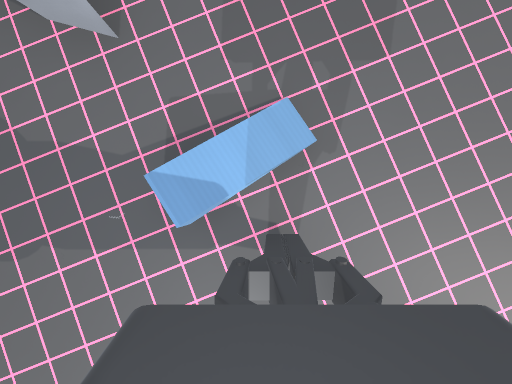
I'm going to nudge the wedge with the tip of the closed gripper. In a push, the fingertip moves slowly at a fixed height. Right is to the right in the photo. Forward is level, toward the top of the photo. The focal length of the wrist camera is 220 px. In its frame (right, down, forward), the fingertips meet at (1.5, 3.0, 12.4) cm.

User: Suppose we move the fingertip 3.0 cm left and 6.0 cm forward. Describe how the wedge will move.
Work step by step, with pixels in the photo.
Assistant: The push goes from (282, 245) to (230, 141).
In the photo, it goes mostly up.
The center of mass is at (221, 169).
The push's line passes right of the center of mass.
Pushing up, right of the center of mass, turns it counterclockwise.
Answer: It slides, and turns counterclockwise by about 45° (seen from above).

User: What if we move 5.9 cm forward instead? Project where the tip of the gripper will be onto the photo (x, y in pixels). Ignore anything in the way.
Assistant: (282, 142)

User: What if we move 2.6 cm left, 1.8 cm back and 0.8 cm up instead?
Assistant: (234, 282)

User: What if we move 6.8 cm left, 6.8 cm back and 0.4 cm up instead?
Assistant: (156, 373)

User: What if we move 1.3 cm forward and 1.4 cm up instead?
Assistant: (285, 223)
